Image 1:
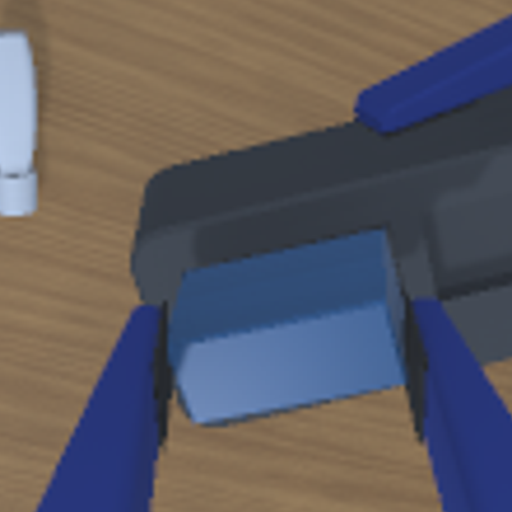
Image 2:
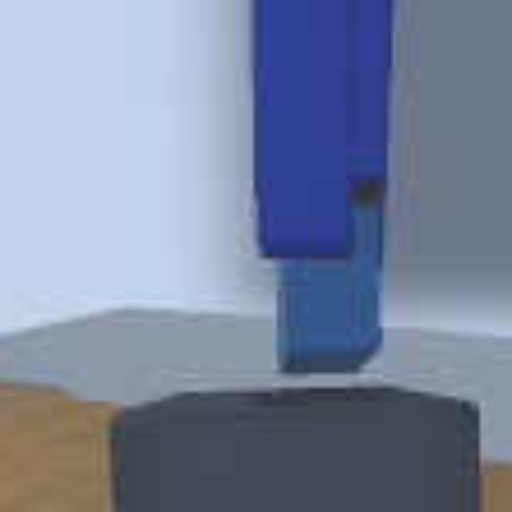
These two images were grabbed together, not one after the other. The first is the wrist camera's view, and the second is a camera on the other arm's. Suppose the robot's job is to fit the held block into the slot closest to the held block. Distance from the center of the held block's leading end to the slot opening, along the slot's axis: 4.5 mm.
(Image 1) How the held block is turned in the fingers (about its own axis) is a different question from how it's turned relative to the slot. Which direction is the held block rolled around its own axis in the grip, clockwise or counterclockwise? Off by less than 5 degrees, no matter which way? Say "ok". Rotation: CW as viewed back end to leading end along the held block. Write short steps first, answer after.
Across its leading end, its midline runs from (202, 307) to (391, 267)
Square in the fingers, that would run from (197, 285) to (393, 289)
So it's rolled about 15° counterclockwise
So: counterclockwise

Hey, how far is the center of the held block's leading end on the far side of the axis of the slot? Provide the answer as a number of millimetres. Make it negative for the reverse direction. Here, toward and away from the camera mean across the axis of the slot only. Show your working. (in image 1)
Image 1: leading end at (295, 287), slot at (296, 291)
Image 2: leading end at (325, 364), slot at (307, 391)
Let g be the gap along the axis, d the offset away from image 1's camera, and s the offset to the right in image 1
s ≈ -0.1 mm
In image 1 it looks -0.7 mm out along the axis: 0.48 g + 0.88 d = -0.7
In image 2 it looks 4.5 mm out along the axis: 1.0 g - 0.03 s = 4.5
Solving: g = 4.5 mm, d = -3.2 mm
So: -3.2

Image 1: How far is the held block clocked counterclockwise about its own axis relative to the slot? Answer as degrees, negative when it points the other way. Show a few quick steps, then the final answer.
Across its leading end, its midline runs from (202, 307) to (391, 267)
Matched to the slot, that would run from (201, 304) to (391, 269)
So it's rolled about 2° counterclockwise
So: 2

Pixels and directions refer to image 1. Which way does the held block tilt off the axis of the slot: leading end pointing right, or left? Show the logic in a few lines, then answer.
Leading end at (295, 287)
20 mm back along its center line: (287, 352)
If it were straight, that would be at (301, 350)
The difference has a component of 14.3 px left
At about 6.51 px/mm, that's 14.3 / 6.51 = 2.2 mm
Its back end leans asin(2.2 / 20) = 6° that way, so its leading end points right
So: right
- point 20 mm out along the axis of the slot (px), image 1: (302, 352)
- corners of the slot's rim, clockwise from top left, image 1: (179, 272), (389, 221), (409, 309), (208, 357)
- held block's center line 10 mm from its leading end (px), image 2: (323, 307)
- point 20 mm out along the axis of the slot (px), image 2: (304, 276)
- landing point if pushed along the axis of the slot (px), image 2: (326, 390)
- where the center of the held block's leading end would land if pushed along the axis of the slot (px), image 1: (293, 275)

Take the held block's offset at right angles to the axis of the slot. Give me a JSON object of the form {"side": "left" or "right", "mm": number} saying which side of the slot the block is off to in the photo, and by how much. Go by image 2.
{"side": "right", "mm": 3.2}

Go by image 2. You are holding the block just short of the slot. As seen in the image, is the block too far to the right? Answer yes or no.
Yes
